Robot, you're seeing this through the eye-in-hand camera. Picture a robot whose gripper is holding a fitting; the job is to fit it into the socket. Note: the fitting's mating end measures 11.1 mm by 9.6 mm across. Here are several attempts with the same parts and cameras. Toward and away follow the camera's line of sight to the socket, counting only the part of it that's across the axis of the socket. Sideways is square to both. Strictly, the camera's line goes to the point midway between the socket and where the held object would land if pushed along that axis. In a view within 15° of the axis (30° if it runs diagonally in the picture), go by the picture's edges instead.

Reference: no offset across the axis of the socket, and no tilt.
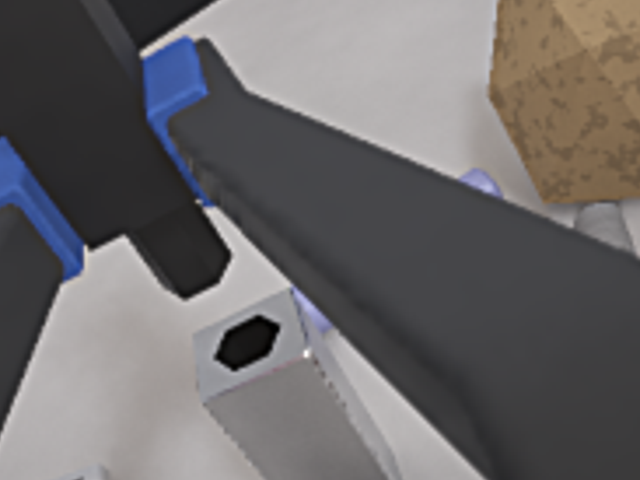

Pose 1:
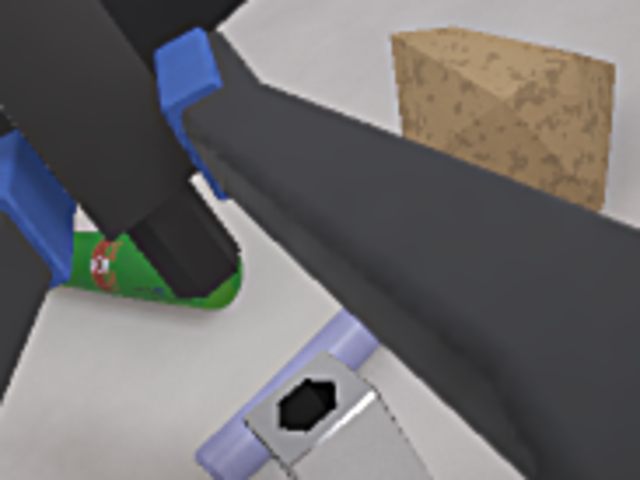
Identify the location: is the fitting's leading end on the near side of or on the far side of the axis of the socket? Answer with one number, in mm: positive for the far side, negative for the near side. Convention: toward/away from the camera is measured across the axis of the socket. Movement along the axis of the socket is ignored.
0.0

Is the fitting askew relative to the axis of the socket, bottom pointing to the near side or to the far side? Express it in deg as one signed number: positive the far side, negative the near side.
-5

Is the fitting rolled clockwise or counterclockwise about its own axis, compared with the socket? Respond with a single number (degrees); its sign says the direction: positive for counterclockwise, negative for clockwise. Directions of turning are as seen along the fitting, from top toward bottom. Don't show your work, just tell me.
-1

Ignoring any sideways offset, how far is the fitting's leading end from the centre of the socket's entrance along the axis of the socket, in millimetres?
29.5 mm

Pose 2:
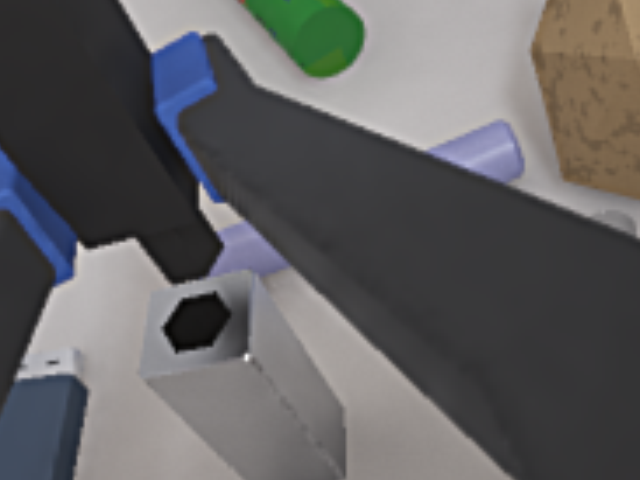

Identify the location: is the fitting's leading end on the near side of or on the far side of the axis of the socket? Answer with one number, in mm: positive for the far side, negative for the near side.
4.4

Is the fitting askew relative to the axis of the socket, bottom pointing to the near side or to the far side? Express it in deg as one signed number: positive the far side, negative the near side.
3

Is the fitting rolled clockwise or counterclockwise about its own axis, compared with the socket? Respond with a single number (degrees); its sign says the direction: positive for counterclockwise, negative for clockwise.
2

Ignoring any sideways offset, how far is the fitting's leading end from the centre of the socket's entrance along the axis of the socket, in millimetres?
7.2 mm

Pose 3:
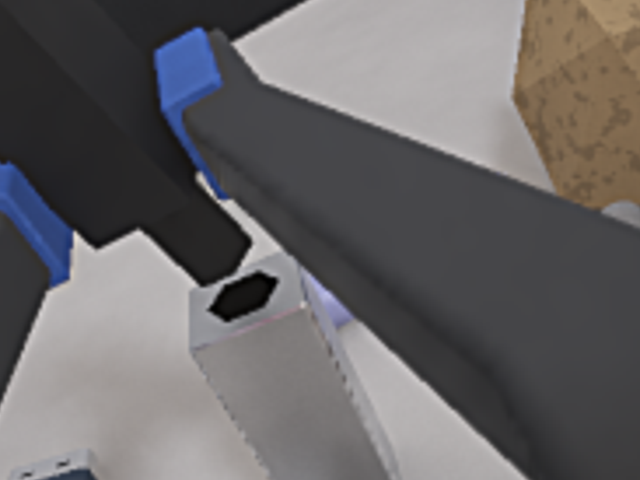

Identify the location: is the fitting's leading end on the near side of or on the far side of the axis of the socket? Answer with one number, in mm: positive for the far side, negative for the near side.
-0.1

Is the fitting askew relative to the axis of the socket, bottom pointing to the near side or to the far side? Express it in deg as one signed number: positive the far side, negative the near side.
4

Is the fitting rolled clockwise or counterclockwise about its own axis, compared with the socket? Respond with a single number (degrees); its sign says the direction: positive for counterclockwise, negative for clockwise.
-16

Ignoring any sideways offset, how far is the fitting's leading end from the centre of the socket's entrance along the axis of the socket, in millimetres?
7.1 mm
